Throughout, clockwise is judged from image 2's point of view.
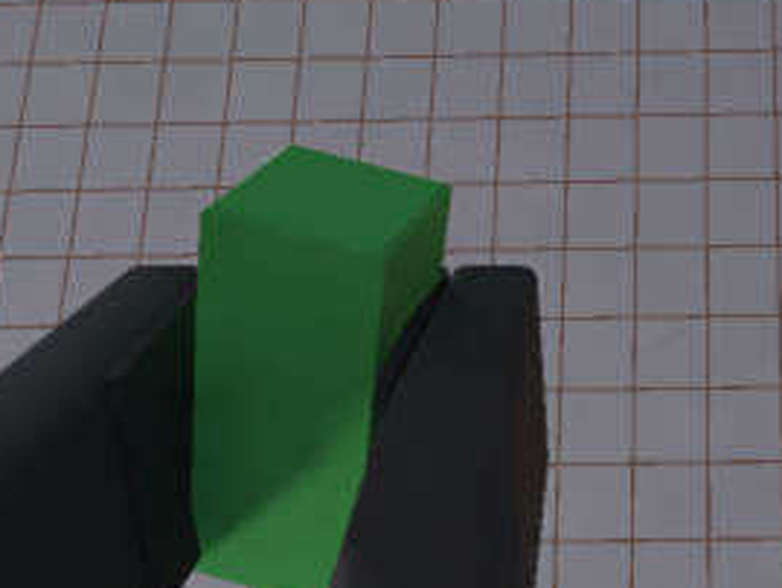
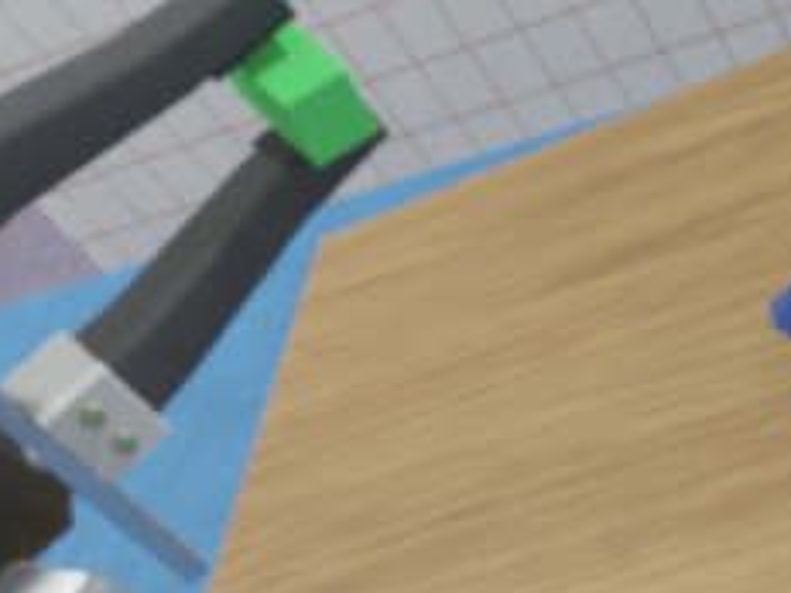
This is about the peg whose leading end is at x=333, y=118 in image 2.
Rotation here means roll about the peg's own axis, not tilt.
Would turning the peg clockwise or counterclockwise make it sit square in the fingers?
counterclockwise
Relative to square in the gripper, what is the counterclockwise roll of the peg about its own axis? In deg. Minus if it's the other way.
-8
